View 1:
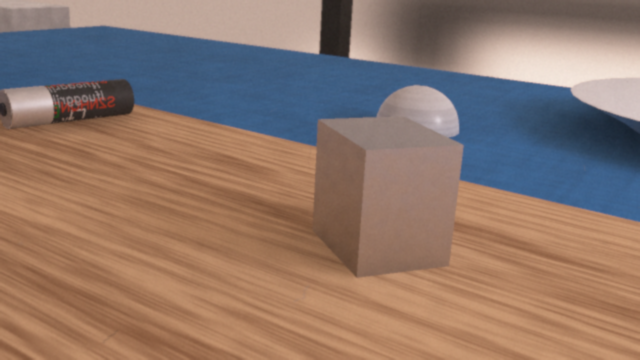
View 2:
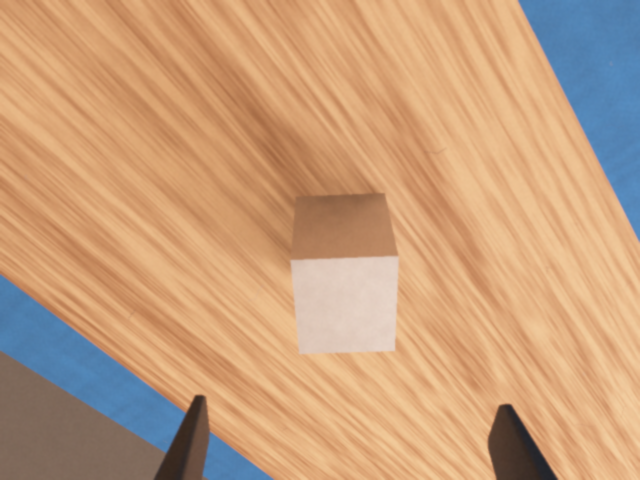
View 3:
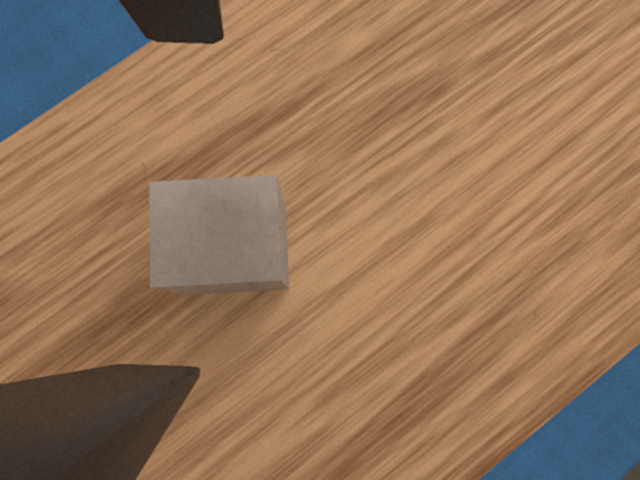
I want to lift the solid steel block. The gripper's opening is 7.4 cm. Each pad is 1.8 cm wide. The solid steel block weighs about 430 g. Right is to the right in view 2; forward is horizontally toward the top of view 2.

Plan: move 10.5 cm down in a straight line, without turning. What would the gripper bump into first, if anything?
The table
